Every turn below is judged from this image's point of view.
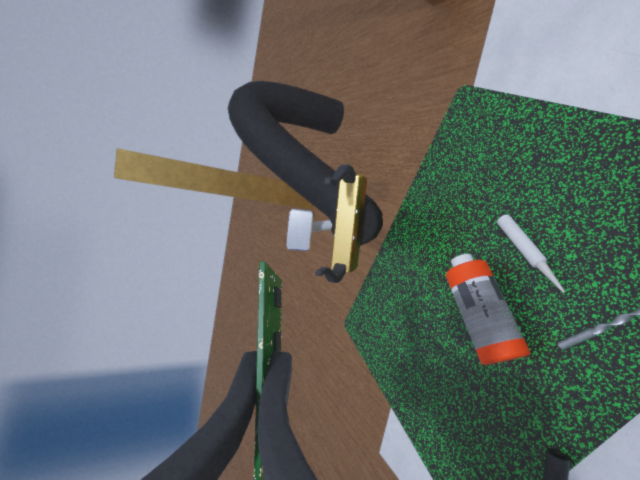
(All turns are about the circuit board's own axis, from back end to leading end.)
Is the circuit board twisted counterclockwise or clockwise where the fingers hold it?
counterclockwise
